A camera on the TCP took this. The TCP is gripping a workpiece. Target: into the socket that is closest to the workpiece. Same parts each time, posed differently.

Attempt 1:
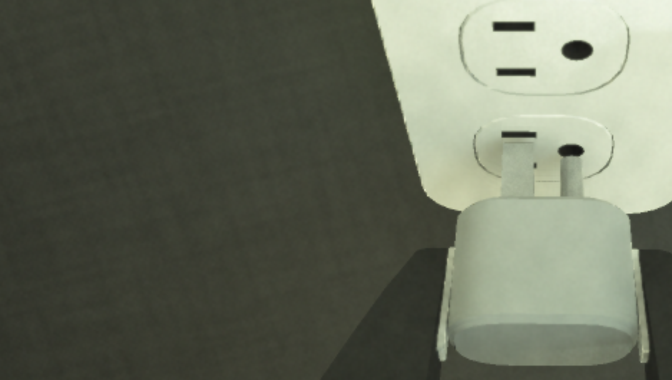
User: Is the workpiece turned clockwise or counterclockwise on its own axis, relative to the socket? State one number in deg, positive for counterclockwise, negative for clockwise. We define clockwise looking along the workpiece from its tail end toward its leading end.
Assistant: 0
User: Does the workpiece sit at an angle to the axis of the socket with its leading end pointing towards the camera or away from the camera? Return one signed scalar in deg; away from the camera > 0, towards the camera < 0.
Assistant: 0
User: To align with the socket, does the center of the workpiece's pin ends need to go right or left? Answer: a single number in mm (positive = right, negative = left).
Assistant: 0.0
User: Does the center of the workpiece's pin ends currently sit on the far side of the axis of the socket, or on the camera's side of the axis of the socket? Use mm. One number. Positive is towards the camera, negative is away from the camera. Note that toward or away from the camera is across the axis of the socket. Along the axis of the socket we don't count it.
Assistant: 0.0
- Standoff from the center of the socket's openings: 2.1 mm

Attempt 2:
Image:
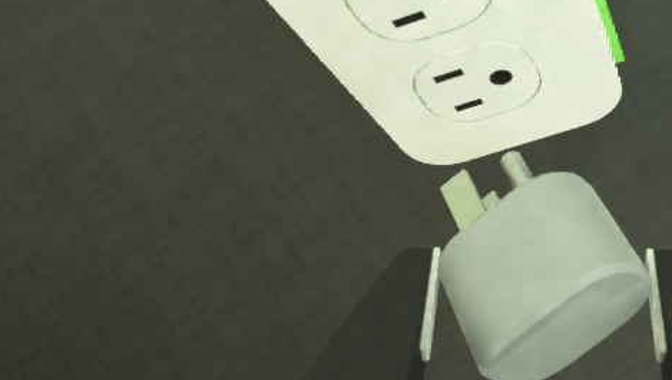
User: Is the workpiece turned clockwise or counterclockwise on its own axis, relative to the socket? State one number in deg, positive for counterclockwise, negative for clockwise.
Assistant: 10
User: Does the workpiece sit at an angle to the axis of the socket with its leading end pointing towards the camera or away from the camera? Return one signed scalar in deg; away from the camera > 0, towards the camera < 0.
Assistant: 5
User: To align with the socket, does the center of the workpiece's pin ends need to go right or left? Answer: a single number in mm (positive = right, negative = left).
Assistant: 0.2
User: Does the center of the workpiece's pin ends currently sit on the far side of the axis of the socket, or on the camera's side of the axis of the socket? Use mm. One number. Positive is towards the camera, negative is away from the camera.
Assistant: 3.7
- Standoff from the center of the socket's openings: 27.8 mm

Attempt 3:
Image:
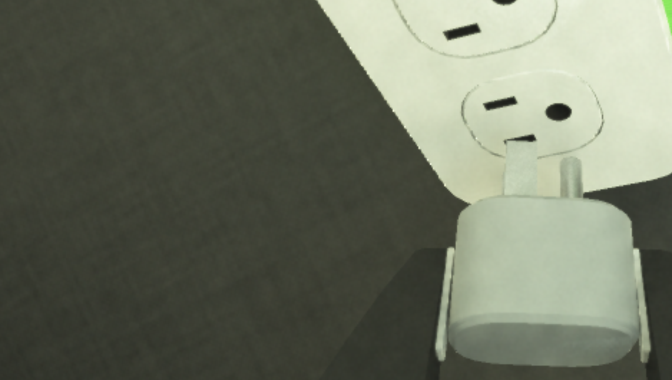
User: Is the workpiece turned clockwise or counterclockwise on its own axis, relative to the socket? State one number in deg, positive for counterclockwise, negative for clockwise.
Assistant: -24
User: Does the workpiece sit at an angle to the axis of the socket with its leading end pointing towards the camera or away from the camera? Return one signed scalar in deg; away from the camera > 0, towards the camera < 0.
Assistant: -8
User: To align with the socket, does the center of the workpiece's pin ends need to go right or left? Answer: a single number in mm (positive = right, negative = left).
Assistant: -2.4
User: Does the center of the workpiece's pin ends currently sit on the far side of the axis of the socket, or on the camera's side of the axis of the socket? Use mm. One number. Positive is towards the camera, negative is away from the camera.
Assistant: -3.8
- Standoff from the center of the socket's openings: 8.4 mm

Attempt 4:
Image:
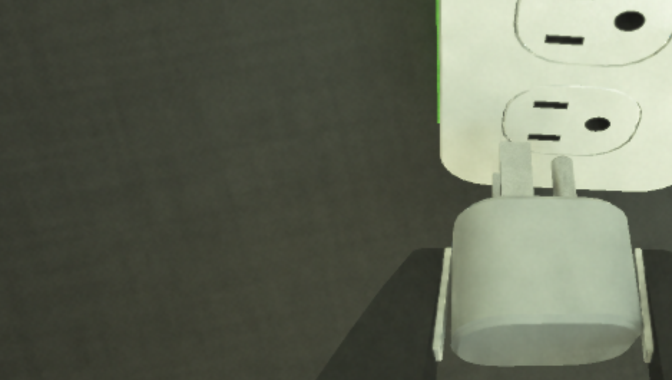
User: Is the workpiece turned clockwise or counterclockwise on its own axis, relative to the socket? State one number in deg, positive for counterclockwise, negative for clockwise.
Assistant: -3
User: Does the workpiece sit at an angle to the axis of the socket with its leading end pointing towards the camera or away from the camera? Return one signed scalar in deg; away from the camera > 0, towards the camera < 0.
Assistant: 0
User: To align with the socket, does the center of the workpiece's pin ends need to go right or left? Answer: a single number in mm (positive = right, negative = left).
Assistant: 8.0
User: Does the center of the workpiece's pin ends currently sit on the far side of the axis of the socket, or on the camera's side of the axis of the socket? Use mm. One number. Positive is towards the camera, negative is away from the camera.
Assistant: -1.5
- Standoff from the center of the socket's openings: 8.0 mm

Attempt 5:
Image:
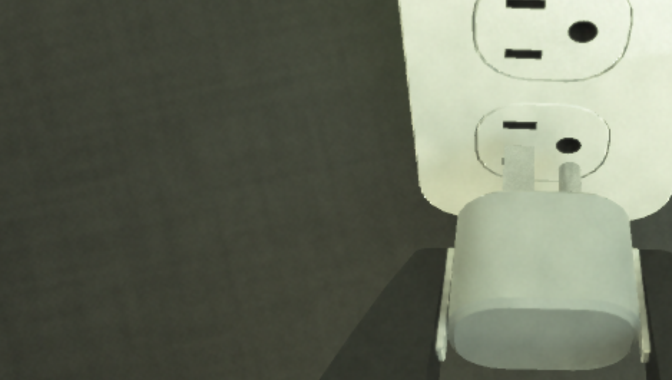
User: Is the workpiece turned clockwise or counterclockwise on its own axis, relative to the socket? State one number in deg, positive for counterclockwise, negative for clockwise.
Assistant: 0
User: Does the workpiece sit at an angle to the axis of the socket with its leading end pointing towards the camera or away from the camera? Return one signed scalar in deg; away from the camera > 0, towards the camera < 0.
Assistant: 0
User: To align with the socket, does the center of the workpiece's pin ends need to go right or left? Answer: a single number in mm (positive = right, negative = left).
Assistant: 0.0
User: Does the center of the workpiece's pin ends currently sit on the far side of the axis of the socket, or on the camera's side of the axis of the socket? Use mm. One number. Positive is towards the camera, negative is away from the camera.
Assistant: 0.2
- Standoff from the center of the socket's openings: 6.0 mm
